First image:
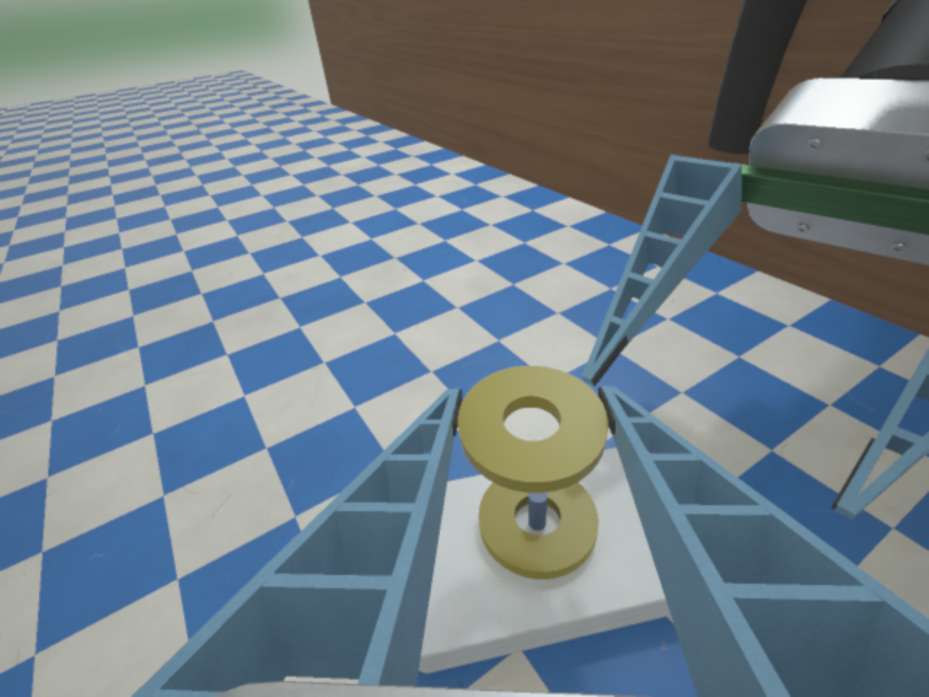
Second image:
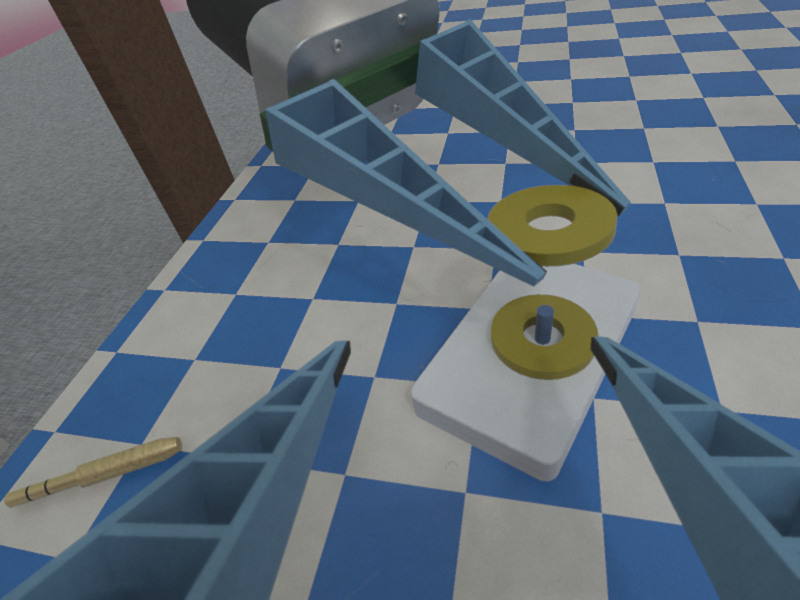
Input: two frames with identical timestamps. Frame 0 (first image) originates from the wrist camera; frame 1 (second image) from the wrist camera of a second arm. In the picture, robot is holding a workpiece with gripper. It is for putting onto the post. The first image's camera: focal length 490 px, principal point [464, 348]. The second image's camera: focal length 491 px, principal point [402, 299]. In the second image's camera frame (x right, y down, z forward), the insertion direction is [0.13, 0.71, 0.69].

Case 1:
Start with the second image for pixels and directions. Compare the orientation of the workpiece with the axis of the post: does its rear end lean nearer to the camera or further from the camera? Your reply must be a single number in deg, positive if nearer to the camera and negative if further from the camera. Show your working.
If it were straight, the workpiece would be seen about 53° from end-on
It's seen about 56° from end-on
Its rear end leans 56 - 53 = 3° further from the camera, so its leading end points nearer to the camera
Answer: -3
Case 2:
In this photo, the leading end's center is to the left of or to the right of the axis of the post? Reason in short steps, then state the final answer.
Leading end at [549, 229], post at [545, 310]
Gap along the axis ≈ 38.7 mm
Pushed straight on, it lands at [542, 302]
Its miss has a component of 3.9 px to the left
Scale that way ≈ 2.47 px/mm
Offset = 3.9 / 2.47 = 1.6 mm
Answer: left
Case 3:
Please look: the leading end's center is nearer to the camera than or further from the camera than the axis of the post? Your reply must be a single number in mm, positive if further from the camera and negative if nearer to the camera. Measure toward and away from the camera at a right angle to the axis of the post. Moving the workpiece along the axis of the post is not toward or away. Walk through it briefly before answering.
The second image: leading end at [549, 229], post at [545, 310]
The first image: leading end at [531, 429], post at [538, 494]
Let g be the gap along the axis, d the offset away from the second image's camera, and s the offset to the right in the second image
s ≈ -1.6 mm
In the second image it looks 30.1 mm out along the axis: 0.7 g + 0.72 d = 30.1
In the first image it looks 19.4 mm out along the axis: 0.58 g - 0.49 d + 0.65 s = 19.4
Solving: g = 38.7 mm, d = 4.1 mm
Answer: 4.1
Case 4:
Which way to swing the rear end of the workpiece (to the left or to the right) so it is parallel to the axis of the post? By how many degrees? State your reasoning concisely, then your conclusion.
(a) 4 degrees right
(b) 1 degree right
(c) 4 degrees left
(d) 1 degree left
Leading end at [549, 229]
10 mm back along its center line: [550, 205]
If it were straight, that would be at [551, 206]
The difference has a component of 2.0 px to the left
At about 2.92 px/mm, that's 2.0 / 2.92 = 0.7 mm
Its rear end leans asin(0.7 / 10) = 4° that way, so its leading end points to the right
Answer: a
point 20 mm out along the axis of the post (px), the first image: [538, 458]
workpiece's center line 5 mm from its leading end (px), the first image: [531, 418]
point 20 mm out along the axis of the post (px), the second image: [549, 275]
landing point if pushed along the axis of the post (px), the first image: [530, 503]
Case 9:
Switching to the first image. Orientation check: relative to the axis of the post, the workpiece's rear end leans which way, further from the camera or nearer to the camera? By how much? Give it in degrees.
nearer, 4 degrees
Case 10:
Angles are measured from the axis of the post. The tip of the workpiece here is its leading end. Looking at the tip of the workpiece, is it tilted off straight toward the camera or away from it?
Away
